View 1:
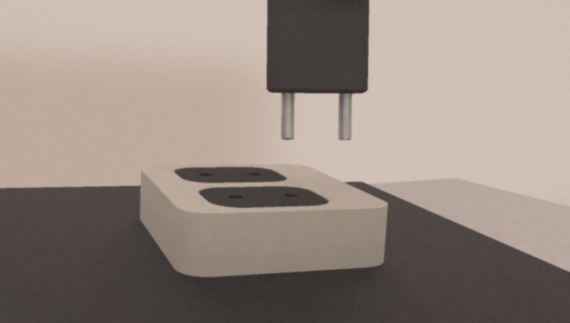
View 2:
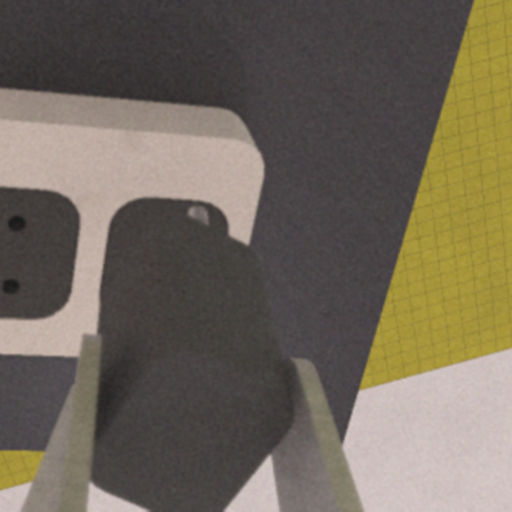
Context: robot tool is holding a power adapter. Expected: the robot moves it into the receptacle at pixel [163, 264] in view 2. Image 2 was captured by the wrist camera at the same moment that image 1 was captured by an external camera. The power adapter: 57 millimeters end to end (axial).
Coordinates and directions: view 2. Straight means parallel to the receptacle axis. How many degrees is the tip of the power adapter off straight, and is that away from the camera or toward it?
2°, away from the camera

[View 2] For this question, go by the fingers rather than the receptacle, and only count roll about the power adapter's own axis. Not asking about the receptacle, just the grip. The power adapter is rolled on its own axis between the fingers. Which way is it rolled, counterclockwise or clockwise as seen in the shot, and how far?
Clockwise, 21°

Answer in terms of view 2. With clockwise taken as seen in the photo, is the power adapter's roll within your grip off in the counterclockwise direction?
No

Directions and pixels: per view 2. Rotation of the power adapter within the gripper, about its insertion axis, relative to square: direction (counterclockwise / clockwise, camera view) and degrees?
clockwise, 21°

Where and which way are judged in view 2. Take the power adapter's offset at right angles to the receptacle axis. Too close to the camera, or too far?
Too close.

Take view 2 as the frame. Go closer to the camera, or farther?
Farther.

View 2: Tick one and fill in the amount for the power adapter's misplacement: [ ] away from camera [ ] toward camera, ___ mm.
Toward camera, 18.0 mm

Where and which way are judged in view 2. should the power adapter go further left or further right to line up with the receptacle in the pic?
further left

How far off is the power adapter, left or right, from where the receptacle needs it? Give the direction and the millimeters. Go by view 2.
4.2 mm right

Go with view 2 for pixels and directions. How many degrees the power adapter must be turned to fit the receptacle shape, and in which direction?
21° counterclockwise

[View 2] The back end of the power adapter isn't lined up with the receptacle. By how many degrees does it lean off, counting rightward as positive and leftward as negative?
-6°
